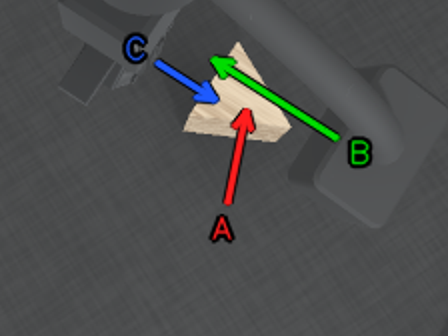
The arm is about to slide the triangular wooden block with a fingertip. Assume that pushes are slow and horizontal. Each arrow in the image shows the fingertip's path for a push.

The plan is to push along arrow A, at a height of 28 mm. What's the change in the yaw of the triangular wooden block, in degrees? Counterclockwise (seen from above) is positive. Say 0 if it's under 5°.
29

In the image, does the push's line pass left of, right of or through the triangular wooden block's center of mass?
Right of it
